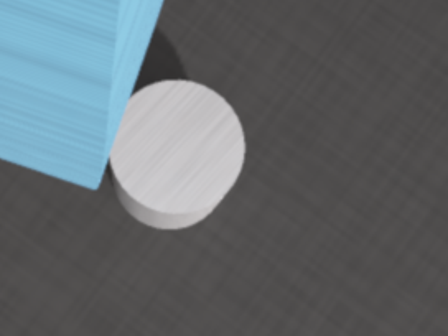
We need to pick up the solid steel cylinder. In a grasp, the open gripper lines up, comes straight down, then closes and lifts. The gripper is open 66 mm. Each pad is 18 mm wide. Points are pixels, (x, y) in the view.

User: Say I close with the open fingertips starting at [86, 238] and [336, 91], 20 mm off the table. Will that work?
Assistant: Yes.
